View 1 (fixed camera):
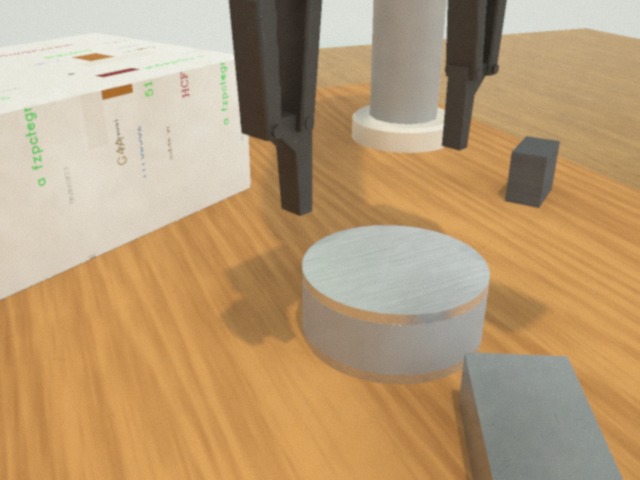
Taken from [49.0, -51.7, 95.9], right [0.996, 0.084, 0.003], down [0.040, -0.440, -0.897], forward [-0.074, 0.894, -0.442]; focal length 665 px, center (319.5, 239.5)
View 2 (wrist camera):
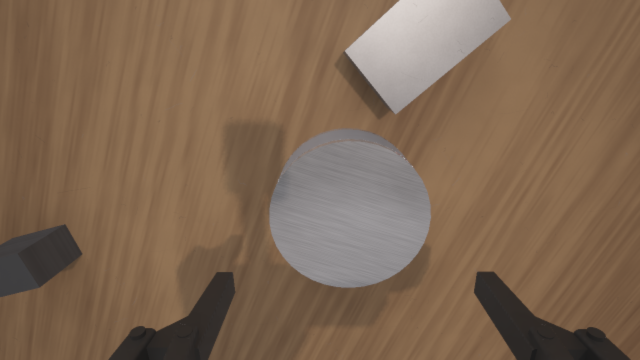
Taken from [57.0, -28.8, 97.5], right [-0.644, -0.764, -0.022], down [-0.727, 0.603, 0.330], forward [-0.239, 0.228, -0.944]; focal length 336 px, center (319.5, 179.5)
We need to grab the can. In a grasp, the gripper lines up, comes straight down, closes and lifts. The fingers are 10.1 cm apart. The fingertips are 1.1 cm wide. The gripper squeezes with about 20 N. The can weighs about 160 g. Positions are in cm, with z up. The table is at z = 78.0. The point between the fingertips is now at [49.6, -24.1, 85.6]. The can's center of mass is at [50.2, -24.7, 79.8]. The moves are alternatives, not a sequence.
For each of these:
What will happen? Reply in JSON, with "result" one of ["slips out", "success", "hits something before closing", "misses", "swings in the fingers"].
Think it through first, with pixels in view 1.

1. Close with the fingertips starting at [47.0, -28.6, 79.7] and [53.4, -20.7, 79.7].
Open fingertips: [318, 343] and [453, 262]
Their height above the table: 1.7 cm
Way in: clear.
The fingers overlap it by 1.8 cm from their tips.
Width at the pads: 8.4 cm
Once gripped, the pads press on it head-on.
Weight: about 160 g
Center of mass: [392, 297], 0.1 cm horizontally from the middle of where it's gripped
The pads can hold that.
Answer: {"result": "success"}

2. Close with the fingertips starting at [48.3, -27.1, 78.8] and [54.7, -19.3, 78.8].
Open fingertips: [350, 342] and [473, 265]
Their height above the table: 0.8 cm
Way in: a finger hits the can at [342, 286].
Answer: {"result": "hits something before closing"}

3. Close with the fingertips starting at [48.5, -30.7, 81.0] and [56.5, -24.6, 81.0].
Open fingertips: [352, 349] and [533, 279]
Their height above the table: 3.0 cm
Way in: clear.
The fingers overlap it by 0.5 cm from their tips.
They meet a corner or a slope.
That's too steep for friction to hold.
Answer: {"result": "slips out"}

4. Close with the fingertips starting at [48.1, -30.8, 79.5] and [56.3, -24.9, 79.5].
Open fingertips: [340, 381] and [524, 309]
Their height above the table: 1.5 cm
Way in: clear.
The fingers overlap it by 2.0 cm from their tips.
They meet a corner or a slope.
That's too steep for friction to hold.
Answer: {"result": "slips out"}

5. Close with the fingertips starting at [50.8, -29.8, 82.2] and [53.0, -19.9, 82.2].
Open fingertips: [413, 311] and [448, 210]
Their height above the table: 4.2 cm
Way in: clear.
Between the pads: nothing. They close 0.7 cm short of it.
Answer: {"result": "misses"}

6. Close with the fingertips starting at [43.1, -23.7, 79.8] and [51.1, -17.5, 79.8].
Open fingertips: [247, 279] and [407, 231]
Their height above the table: 1.8 cm
Way in: clear.
Between the pads: nothing. They close 0.3 cm to the side of it.
Answer: {"result": "misses"}
